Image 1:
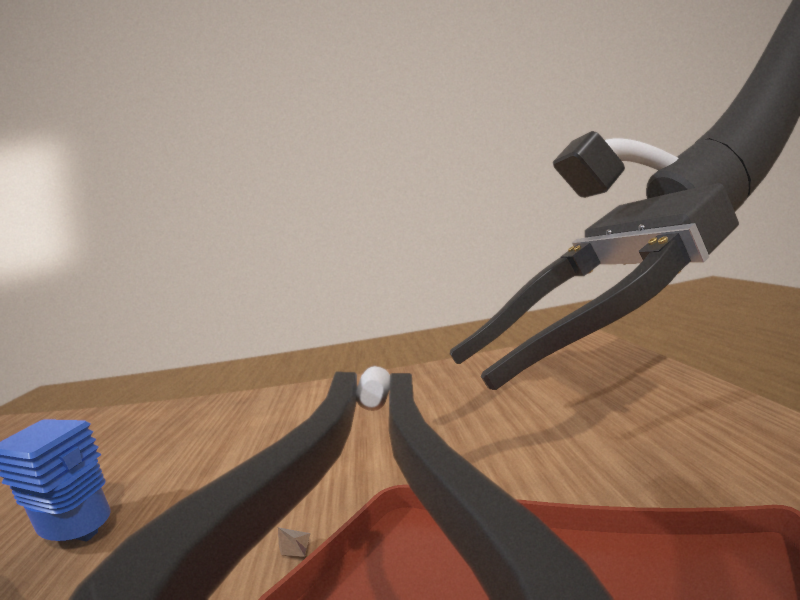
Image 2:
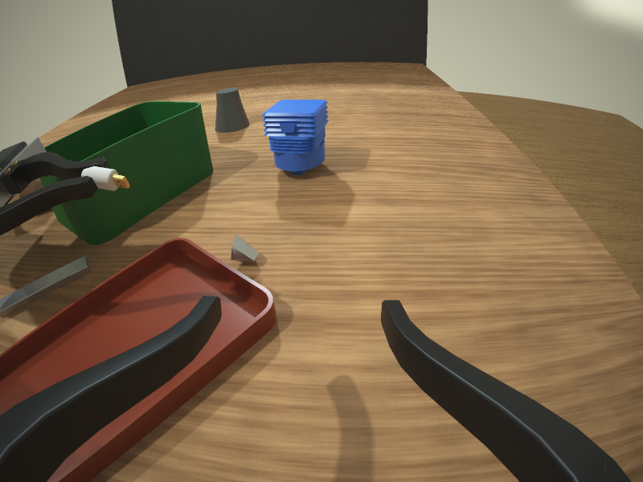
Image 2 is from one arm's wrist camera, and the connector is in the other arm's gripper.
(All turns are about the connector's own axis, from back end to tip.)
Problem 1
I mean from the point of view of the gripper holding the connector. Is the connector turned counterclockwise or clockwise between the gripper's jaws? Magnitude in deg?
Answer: 16 degrees clockwise
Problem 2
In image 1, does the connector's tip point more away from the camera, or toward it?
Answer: away
